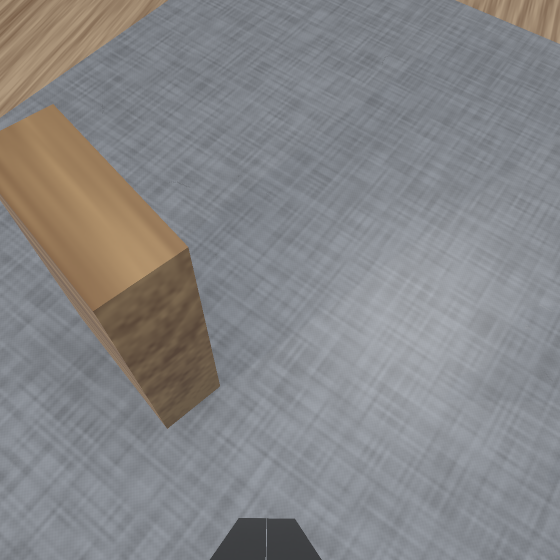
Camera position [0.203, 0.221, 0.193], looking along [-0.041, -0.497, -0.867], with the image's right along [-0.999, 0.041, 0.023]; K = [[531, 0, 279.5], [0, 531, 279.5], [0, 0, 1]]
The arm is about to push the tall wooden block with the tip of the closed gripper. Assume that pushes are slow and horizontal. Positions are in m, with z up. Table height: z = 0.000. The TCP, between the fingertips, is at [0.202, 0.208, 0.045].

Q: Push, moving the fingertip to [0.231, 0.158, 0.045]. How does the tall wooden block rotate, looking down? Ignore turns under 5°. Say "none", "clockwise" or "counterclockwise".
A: none

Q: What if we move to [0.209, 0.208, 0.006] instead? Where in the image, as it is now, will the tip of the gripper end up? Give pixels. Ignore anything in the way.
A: [245, 538]

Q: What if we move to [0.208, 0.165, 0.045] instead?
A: [243, 365]

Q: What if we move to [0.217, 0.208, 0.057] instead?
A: [204, 523]

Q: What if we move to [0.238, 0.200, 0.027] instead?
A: [142, 508]

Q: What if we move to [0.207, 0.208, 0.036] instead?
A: [247, 529]
